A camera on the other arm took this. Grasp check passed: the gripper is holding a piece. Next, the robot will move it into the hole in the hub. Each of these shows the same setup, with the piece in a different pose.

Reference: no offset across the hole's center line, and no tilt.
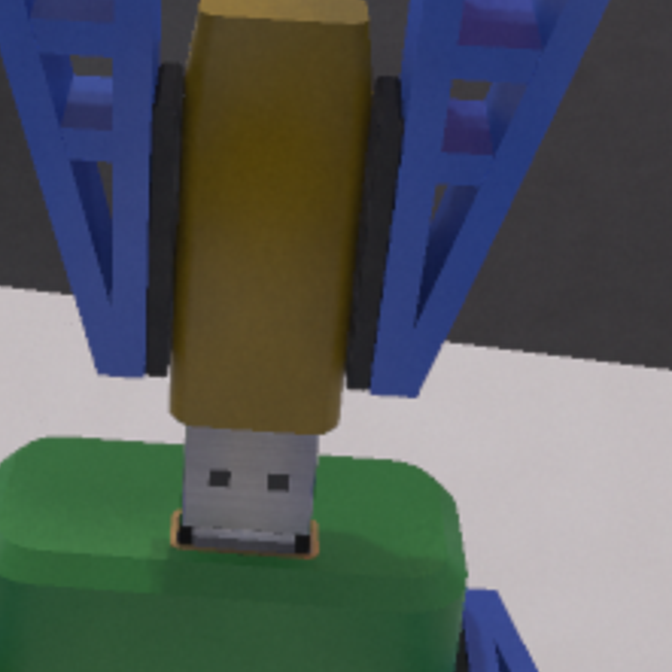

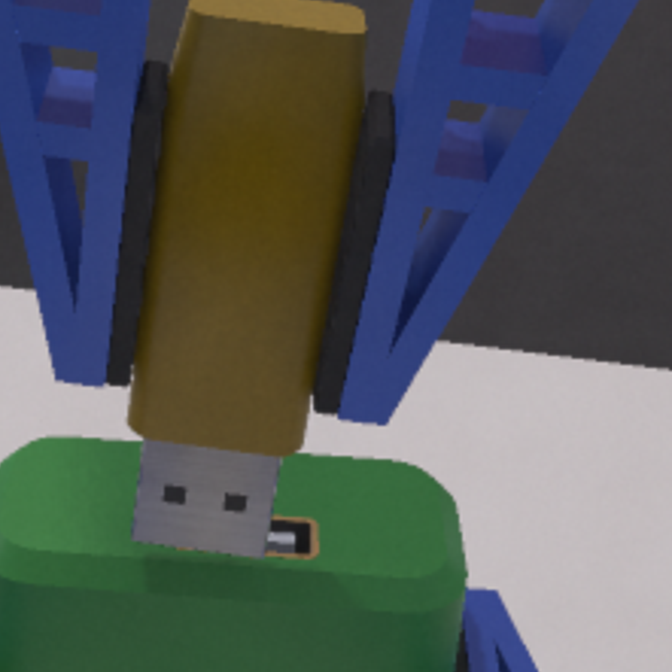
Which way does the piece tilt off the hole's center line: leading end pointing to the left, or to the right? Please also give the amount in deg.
4° left
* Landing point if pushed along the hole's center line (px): [196, 566]

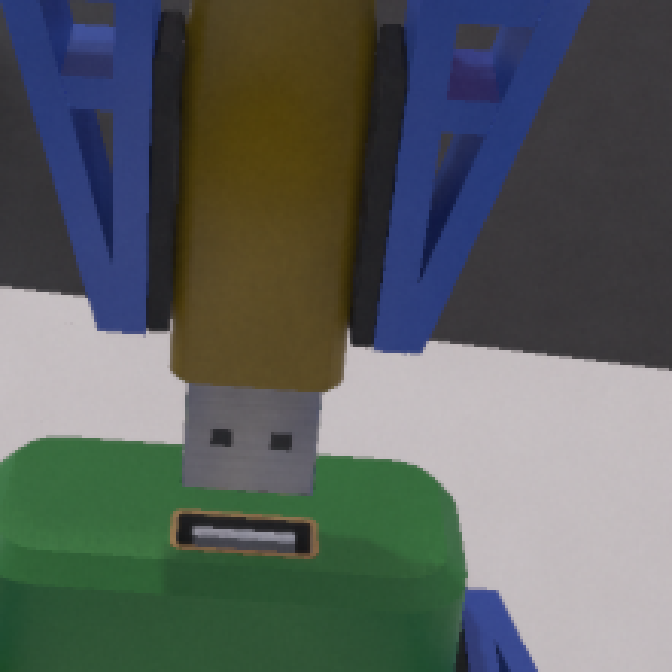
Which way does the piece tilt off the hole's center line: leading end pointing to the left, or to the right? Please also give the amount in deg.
0°
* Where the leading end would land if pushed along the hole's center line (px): [243, 533]

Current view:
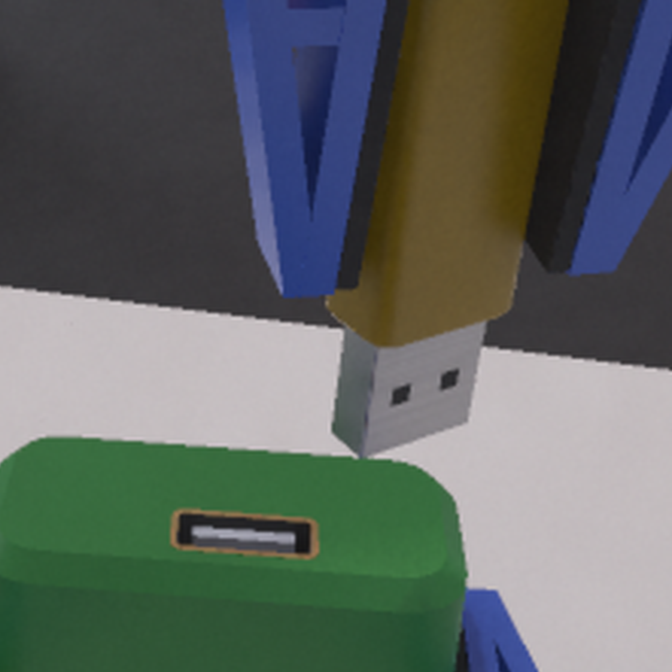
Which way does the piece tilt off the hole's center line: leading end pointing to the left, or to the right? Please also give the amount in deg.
2° left
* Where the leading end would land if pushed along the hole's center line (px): [382, 569]

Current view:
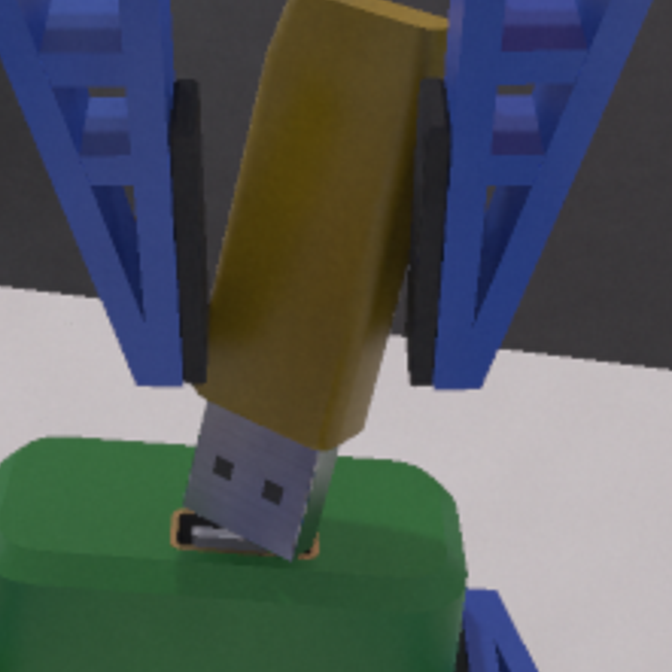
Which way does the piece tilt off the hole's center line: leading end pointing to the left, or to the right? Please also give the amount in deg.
9° left
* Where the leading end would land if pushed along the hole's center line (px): [245, 543]

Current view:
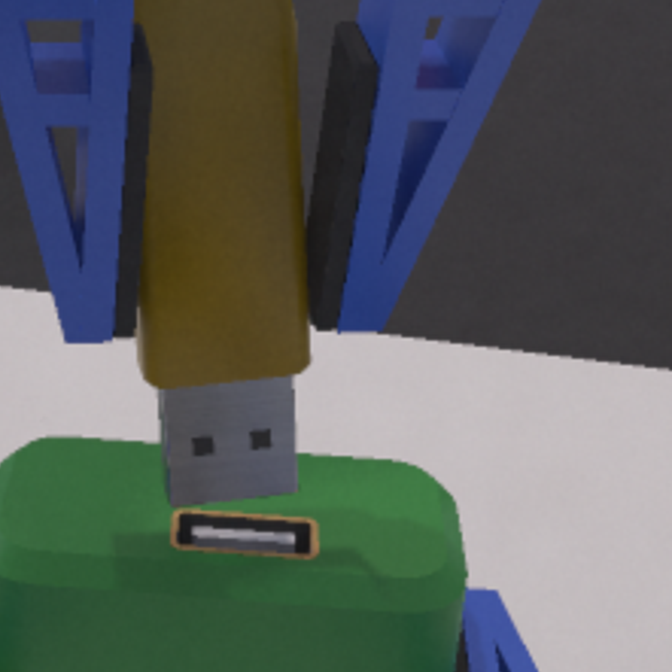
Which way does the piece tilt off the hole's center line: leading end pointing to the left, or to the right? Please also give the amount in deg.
7° right
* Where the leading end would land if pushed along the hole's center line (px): [228, 531]
